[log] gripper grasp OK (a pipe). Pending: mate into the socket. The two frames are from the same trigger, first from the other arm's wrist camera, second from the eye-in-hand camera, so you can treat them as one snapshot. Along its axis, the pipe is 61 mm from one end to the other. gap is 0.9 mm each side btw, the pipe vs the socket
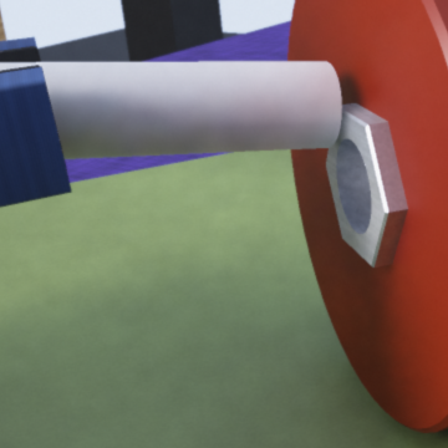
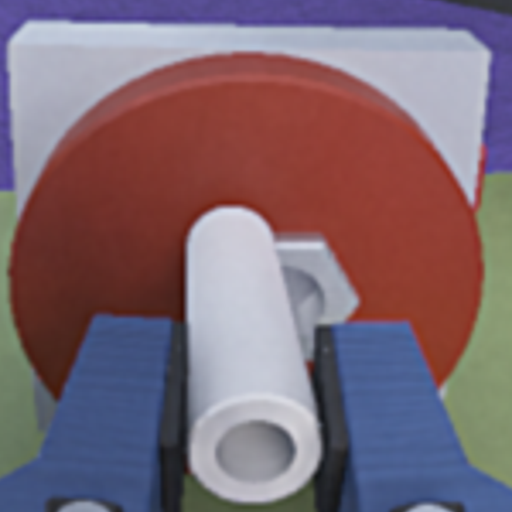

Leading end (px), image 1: (325,105)
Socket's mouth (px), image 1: (353,186)
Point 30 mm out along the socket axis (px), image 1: (178,216)
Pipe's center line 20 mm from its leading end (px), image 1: (211,107)
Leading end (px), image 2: (230,247)
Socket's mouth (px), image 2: (279,305)
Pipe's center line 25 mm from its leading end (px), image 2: (238,310)
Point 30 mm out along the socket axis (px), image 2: (293,408)
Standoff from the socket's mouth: 1.0 mm
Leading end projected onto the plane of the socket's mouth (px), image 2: (230,245)
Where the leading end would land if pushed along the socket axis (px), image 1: (331,104)
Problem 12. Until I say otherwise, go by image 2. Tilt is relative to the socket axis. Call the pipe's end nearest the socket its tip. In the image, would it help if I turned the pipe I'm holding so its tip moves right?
Yes
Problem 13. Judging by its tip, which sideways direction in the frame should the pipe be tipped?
Right
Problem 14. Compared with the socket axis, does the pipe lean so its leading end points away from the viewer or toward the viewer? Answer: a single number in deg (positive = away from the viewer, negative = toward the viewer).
6
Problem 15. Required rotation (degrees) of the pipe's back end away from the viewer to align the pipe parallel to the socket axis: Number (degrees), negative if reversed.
6
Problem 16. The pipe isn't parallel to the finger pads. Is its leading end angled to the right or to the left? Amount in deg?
3° left
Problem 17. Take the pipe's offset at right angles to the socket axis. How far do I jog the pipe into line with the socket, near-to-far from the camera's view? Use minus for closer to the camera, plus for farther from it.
+13.1 mm
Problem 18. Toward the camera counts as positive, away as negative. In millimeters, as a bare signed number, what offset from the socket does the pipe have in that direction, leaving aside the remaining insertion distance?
13.1
